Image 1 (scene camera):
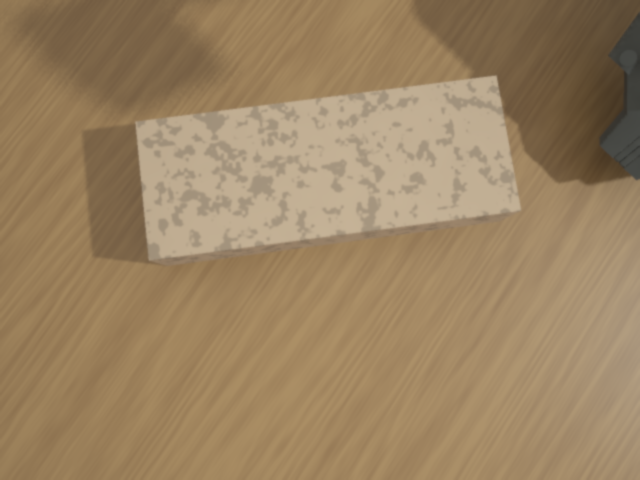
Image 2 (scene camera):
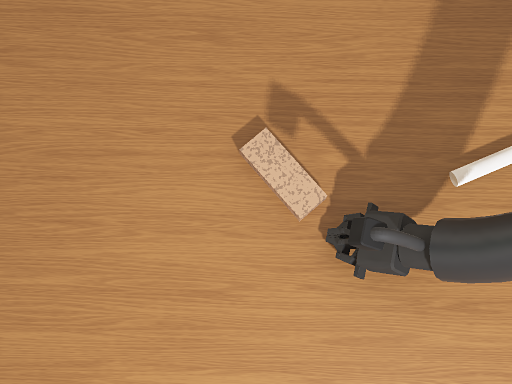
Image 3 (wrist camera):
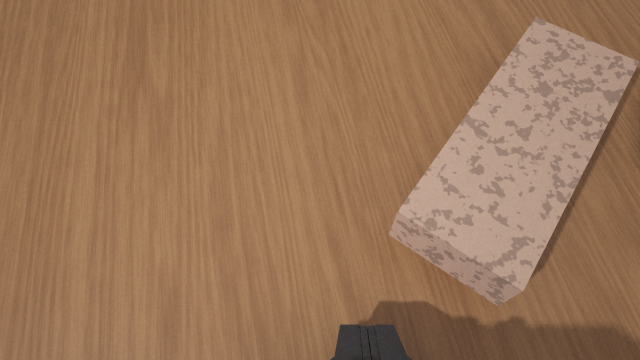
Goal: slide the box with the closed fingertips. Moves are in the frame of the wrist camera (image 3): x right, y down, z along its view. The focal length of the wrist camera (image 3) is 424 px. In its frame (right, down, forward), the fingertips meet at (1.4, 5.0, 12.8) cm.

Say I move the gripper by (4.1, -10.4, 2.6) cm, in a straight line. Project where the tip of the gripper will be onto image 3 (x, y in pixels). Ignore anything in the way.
(471, 32)

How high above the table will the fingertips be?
3.7 cm

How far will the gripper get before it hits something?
About 3.6 cm
